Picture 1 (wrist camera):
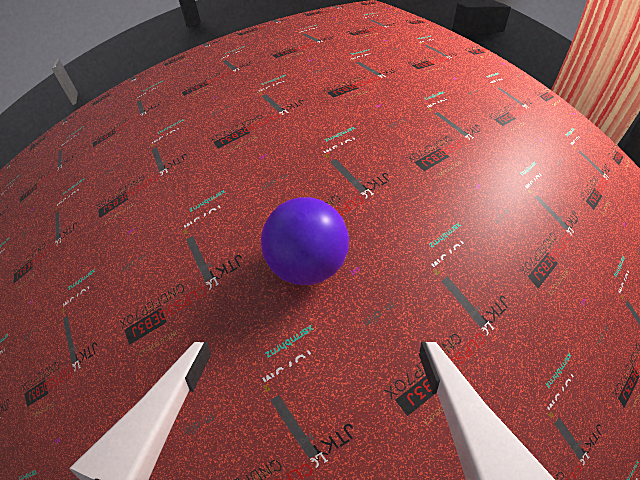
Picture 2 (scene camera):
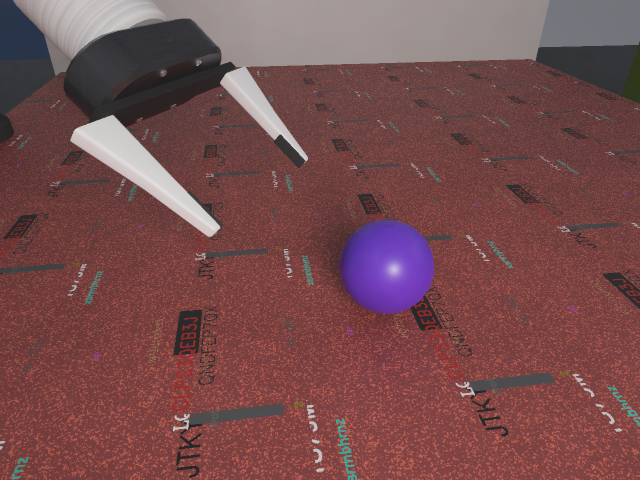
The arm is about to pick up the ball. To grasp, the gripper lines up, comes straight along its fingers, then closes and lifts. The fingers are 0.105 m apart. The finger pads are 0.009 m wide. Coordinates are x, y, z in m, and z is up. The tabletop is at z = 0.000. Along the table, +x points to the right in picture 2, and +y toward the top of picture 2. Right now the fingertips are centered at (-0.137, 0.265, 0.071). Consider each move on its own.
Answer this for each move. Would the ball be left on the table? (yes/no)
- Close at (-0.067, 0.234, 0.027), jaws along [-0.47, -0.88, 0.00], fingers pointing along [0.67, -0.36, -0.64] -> no
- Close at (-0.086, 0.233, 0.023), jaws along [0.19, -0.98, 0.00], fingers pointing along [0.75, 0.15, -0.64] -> yes
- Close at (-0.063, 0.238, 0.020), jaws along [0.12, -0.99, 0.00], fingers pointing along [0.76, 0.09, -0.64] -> no
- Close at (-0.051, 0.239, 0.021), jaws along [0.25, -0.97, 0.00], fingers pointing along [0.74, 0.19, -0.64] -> no
